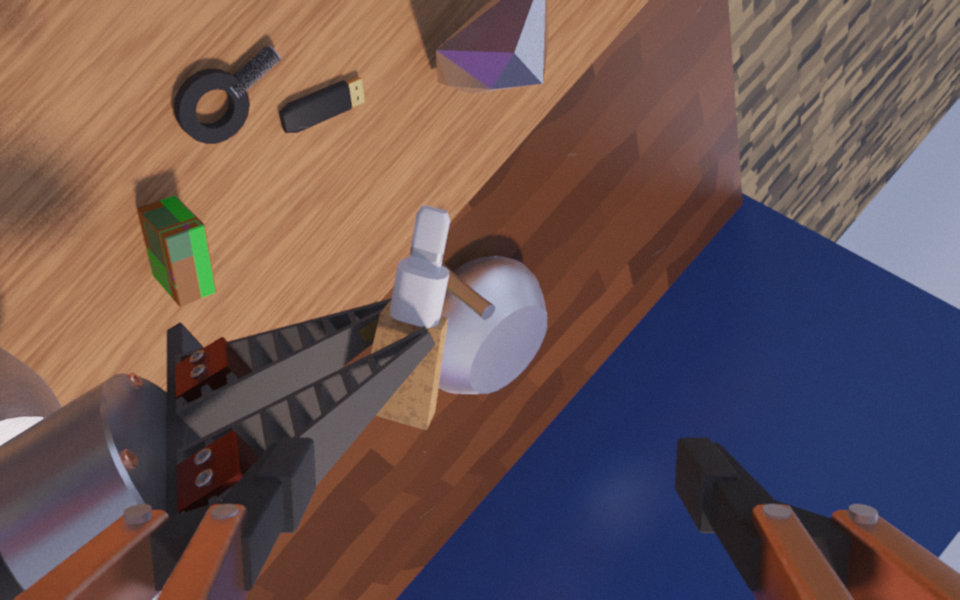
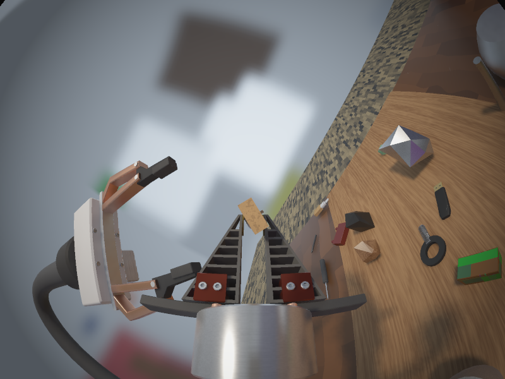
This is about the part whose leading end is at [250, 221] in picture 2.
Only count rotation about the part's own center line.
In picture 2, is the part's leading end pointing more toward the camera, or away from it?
Away

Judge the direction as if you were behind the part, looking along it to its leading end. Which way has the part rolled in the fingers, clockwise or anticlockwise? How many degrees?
31.3 degrees anticlockwise

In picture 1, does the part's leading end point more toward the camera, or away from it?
Toward

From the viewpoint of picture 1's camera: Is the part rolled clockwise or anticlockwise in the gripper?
Clockwise

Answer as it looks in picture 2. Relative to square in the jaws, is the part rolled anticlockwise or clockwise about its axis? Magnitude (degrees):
31.3 degrees anticlockwise
